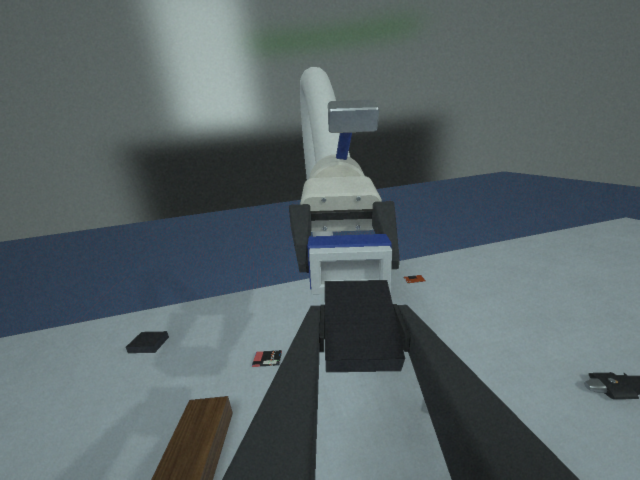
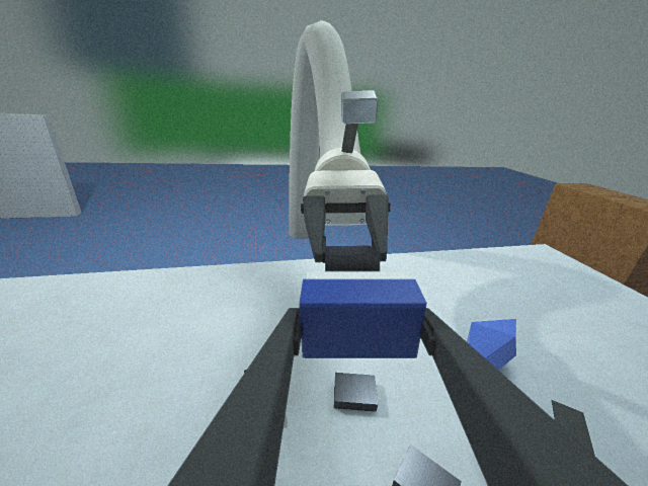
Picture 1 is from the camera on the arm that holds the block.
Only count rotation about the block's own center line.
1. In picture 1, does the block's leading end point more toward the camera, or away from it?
away
